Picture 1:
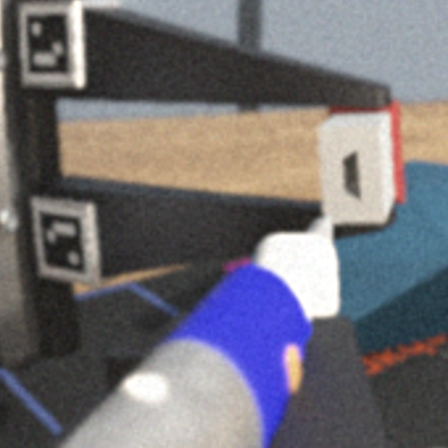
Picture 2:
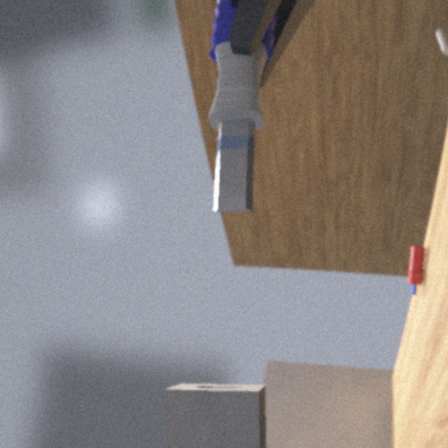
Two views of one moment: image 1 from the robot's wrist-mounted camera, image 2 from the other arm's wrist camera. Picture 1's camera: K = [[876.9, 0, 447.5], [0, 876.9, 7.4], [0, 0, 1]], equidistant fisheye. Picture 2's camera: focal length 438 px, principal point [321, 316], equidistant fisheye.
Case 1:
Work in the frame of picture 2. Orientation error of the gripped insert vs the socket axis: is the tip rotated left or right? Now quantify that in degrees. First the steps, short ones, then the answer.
Tip at [232, 209]
30 mm back along its center line: [240, 62]
If it were straight, that would be at [241, 64]
The difference has a component of 1.0 px left
At about 5.23 px/mm, that's 1.0 / 5.23 = 0.2 mm
Its tail end leans asin(0.2 / 30) = 0° that way
=> 0°
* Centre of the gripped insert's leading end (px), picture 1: [325, 238]
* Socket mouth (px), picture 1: [351, 175]
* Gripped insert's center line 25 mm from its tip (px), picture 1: [278, 306]
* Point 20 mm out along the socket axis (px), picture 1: [331, 204]
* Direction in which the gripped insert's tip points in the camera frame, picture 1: [0.04, 0.00, 1.00]
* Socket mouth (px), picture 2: [217, 387]
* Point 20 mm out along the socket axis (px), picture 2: [217, 264]
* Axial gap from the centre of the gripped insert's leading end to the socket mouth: 29.5 mm
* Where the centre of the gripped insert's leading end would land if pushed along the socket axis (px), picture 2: [230, 387]
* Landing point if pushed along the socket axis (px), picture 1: [355, 188]
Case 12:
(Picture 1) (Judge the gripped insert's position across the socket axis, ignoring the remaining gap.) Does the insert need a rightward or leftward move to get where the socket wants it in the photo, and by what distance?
Leftward, 0.6 mm
